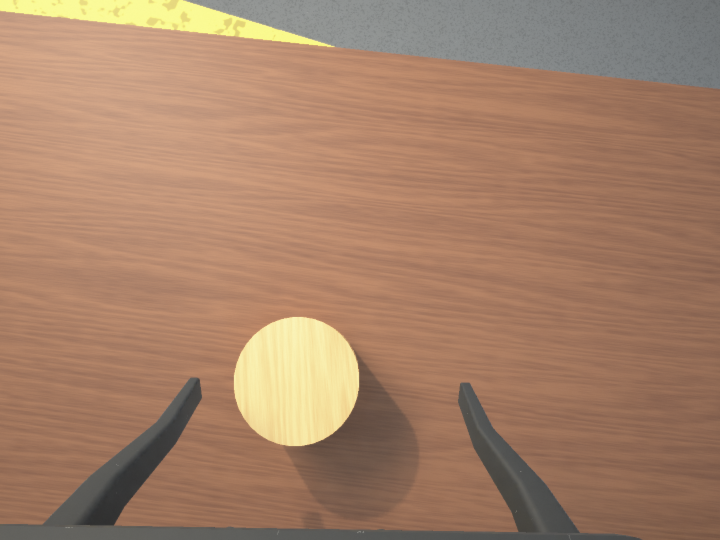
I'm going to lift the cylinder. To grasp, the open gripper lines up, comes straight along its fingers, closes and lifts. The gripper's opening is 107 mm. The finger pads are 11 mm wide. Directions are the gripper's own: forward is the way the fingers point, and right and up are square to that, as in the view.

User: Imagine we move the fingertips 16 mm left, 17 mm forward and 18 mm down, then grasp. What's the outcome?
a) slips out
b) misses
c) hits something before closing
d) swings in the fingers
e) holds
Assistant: e

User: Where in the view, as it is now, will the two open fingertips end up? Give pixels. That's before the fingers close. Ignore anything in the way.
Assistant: (183, 398) and (412, 402)

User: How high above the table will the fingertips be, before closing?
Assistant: 27 mm
